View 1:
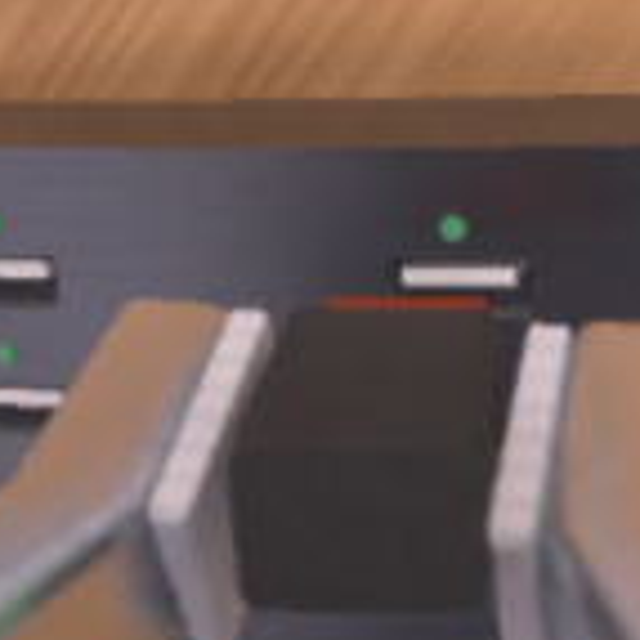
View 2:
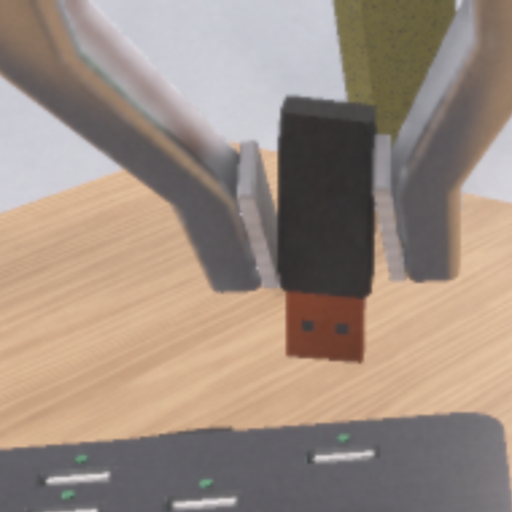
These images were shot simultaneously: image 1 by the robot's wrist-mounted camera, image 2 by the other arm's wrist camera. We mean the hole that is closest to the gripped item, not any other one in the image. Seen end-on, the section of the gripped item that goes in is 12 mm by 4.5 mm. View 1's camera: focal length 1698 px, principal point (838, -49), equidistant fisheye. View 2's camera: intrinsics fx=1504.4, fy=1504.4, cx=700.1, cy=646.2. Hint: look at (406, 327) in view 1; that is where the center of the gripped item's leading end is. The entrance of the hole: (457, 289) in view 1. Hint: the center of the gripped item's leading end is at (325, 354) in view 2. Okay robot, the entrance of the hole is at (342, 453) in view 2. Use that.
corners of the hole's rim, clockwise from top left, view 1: (383, 260), (529, 260), (532, 317), (388, 317)
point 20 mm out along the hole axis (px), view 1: (402, 359)
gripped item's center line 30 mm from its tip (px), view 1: (371, 471)
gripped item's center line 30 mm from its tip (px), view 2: (328, 170)
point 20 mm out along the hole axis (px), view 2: (324, 342)
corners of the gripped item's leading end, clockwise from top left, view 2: (288, 345), (364, 352), (362, 364), (285, 357)
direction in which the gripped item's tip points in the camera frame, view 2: [-0.15, 0.82, 0.56]
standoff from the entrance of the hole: 17.2 mm
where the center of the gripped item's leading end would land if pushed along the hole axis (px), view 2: (341, 449)
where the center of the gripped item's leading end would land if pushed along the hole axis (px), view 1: (453, 270)
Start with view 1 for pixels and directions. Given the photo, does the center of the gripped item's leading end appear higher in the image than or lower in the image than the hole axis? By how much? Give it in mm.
higher, 1.6 mm
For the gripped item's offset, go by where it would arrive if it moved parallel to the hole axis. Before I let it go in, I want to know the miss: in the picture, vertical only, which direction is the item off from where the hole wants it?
Up
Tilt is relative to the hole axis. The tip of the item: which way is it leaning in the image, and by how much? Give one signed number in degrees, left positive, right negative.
9°
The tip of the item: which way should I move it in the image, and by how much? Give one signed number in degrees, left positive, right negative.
-9°
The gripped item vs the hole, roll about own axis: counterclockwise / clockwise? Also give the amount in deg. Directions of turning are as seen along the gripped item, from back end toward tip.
clockwise, 2°
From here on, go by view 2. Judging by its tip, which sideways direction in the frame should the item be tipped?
Right
